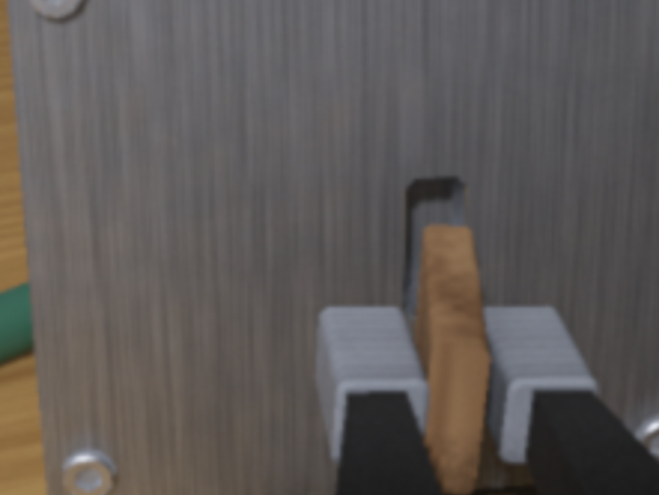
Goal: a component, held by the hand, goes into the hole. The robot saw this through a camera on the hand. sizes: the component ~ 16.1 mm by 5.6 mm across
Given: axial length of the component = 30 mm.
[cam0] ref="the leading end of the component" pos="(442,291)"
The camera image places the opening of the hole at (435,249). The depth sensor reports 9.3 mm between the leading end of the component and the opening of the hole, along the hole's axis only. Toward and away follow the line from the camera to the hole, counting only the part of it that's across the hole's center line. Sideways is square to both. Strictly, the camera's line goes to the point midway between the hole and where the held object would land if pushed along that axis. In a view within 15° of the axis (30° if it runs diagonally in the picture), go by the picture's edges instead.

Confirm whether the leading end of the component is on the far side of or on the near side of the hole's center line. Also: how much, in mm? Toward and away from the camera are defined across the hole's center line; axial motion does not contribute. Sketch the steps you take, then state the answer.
Tip at (442,291), hole at (435,249)
Gap along the axis ≈ 9.3 mm
Pushed straight in, it lands at (429,259)
Its miss has a component of 7.5 px to the far side
Scale that way ≈ 7.68 px/mm
Offset = 7.5 / 7.68 = 1.0 mm
Final answer: far side, 1.0 mm

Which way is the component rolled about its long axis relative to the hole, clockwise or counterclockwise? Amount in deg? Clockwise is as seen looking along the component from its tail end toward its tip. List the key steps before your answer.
Across its tip, its midline runs from (418,290) to (467,293)
Matched to the hole, that would run from (418,291) to (467,291)
So it's rolled about 3° clockwise
Final answer: clockwise, 3°

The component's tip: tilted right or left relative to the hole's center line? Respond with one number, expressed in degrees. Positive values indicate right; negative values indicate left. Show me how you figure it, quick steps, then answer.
Tip at (442,291)
30 mm back along its center line: (453,421)
If it were straight, that would be at (495,419)
The difference has a component of 39.7 px left
At about 10.45 px/mm, that's 39.7 / 10.45 = 3.8 mm
Its tail end leans asin(3.8 / 30) = 7° that way, so its tip points right
Final answer: 7

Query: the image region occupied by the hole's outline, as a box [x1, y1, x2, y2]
[404, 178, 466, 317]

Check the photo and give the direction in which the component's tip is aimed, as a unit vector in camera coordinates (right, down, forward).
[0.15, -0.32, 0.94]
